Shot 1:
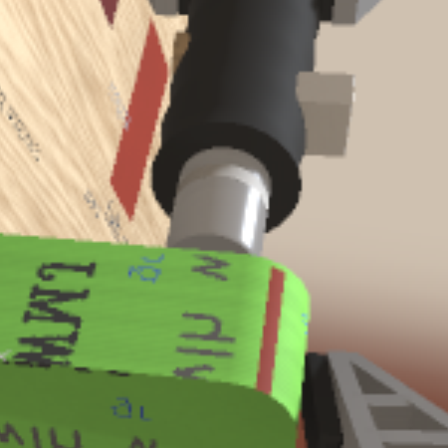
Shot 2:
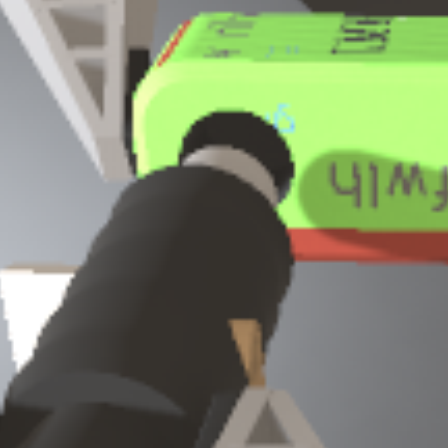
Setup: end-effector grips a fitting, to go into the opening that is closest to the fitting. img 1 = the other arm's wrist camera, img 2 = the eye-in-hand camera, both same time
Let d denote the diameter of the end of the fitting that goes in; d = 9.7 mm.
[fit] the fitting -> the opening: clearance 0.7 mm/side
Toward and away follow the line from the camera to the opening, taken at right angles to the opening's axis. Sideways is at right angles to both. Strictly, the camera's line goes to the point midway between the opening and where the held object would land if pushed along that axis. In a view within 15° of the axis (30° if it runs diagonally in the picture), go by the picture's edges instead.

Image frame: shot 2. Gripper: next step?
It's lined up and straight, so push it straight in.
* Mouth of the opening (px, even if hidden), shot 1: [202, 311]
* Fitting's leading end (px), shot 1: [210, 268]
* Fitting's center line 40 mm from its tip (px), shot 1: [251, 32]
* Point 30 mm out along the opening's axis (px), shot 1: [237, 114]
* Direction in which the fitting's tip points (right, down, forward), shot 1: [-0.17, 0.81, -0.56]
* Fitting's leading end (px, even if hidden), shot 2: [225, 195]
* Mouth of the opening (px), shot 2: [236, 165]
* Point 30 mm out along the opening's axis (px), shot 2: [171, 309]
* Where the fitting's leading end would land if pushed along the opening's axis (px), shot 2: [237, 169]
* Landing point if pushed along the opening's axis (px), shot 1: [202, 314]
